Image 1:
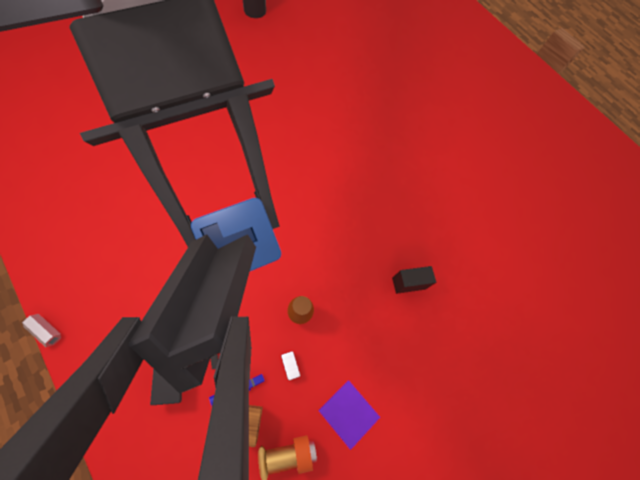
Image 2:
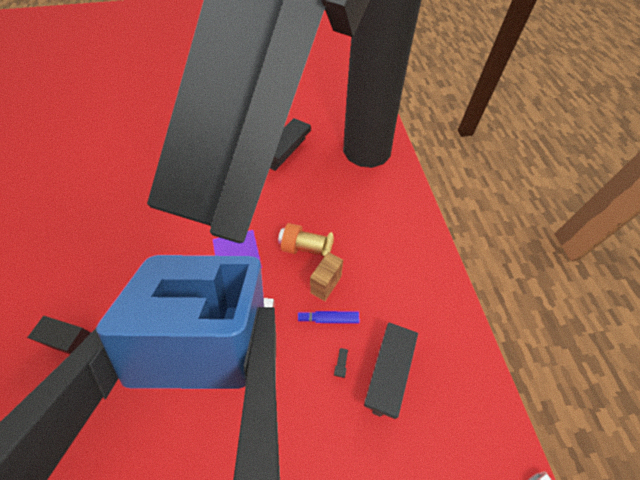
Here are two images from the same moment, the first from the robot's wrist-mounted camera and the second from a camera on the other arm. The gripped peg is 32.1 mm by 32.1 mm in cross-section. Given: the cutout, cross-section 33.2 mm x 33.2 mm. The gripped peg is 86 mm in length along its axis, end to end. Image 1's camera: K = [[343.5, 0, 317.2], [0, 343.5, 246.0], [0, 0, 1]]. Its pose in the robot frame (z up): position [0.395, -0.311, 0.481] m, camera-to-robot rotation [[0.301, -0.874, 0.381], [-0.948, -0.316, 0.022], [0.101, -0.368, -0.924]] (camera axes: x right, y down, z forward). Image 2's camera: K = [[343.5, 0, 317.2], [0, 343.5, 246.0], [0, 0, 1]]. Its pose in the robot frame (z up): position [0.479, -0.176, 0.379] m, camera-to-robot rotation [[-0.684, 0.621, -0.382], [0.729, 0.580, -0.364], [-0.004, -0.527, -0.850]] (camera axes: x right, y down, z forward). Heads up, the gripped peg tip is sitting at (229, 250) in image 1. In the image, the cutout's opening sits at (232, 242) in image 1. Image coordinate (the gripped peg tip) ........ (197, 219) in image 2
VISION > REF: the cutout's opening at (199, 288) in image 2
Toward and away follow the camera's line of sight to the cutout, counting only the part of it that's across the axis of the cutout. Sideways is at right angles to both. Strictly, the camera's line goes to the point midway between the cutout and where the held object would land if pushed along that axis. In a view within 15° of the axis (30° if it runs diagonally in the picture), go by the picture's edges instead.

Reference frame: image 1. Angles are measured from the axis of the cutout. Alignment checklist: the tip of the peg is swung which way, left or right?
right
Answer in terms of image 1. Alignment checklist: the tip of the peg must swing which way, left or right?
left
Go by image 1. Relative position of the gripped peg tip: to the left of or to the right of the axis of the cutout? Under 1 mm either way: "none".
Left
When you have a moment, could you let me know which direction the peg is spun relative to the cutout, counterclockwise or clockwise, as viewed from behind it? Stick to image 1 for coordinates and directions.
Counterclockwise
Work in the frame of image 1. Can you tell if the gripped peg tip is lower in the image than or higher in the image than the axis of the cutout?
Lower
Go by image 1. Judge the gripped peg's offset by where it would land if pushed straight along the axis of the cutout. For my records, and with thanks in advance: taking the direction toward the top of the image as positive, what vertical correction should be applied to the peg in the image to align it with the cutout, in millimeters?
+3.8 mm
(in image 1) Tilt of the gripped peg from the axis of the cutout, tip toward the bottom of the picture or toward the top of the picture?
Up
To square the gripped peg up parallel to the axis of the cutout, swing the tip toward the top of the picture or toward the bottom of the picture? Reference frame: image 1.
Down
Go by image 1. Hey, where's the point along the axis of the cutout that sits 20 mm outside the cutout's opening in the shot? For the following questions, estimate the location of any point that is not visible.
(233, 243)
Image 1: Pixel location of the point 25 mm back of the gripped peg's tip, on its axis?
(220, 272)
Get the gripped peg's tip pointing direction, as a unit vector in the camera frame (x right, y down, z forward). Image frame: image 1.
[-0.03, -0.47, 0.88]
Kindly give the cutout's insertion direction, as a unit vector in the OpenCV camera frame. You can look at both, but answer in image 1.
[-0.26, -0.05, 0.97]
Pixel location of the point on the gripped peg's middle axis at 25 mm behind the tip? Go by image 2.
(219, 150)
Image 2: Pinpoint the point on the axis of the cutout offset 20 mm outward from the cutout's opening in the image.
(189, 244)
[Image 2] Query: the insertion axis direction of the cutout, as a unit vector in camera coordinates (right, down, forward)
[-0.02, 0.84, 0.54]
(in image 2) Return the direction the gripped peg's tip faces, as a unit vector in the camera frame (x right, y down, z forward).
[-0.36, 0.91, 0.19]
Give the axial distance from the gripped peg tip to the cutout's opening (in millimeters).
28.7
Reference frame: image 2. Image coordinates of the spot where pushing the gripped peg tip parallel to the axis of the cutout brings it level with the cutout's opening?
(209, 283)
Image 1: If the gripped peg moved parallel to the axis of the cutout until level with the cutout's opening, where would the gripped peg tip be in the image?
(229, 248)
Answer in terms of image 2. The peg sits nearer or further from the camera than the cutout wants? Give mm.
Further, 1.3 mm.
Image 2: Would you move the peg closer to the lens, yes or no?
Yes
